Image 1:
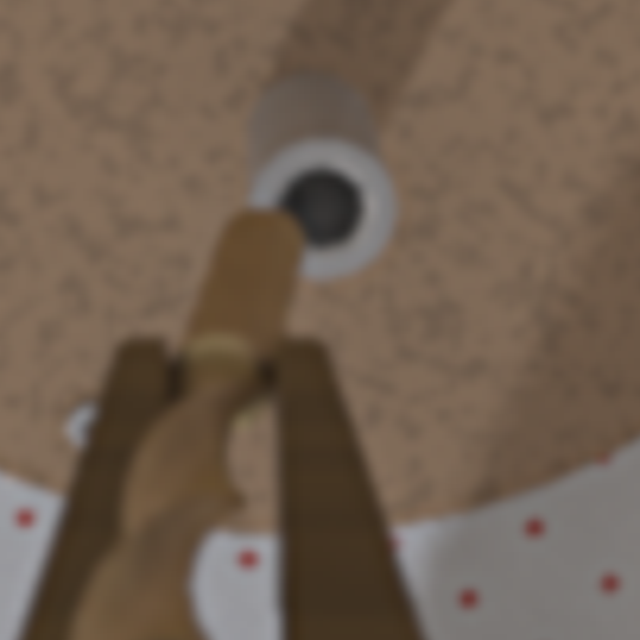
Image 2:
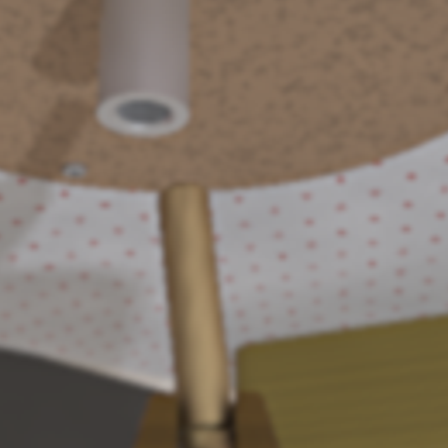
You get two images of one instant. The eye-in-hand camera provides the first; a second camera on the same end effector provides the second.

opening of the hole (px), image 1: (322, 210)
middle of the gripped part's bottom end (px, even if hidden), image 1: (262, 245)
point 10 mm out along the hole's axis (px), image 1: (329, 252)
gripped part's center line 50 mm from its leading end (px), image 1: (165, 567)
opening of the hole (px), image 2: (143, 115)
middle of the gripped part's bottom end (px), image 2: (182, 191)
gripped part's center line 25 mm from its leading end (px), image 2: (205, 411)
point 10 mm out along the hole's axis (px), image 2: (141, 195)
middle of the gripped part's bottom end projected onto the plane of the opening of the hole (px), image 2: (182, 116)
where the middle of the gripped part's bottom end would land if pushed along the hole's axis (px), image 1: (259, 206)
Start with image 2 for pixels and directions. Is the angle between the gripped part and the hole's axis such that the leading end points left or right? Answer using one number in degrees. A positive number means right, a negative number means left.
-6
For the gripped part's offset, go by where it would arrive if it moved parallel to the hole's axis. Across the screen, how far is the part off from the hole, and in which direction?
4.6 mm to the right
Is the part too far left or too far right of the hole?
right
